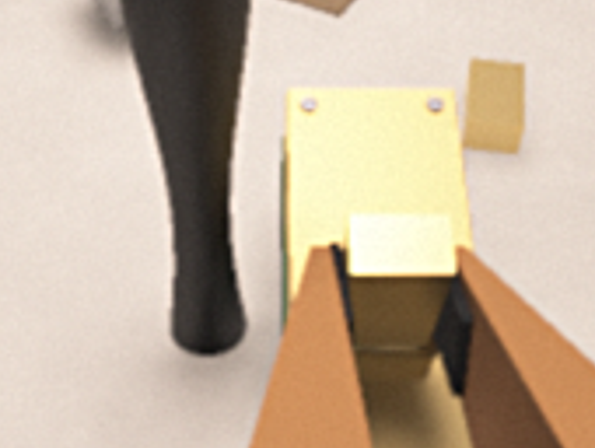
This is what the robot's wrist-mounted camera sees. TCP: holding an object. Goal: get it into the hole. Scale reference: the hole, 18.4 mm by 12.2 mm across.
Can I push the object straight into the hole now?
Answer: Yes. It's lined up and straight, so guide it straight in.
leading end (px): (380, 319)
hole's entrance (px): (379, 321)
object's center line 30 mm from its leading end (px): (399, 250)
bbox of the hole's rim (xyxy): [332, 293, 427, 349]
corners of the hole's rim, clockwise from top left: (332, 293), (422, 293), (427, 349), (334, 349)
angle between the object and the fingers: 55°
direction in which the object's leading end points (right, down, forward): [0.00, 0.48, 0.88]
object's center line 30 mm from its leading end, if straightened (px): (399, 250)
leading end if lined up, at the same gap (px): (379, 320)
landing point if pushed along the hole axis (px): (380, 320)
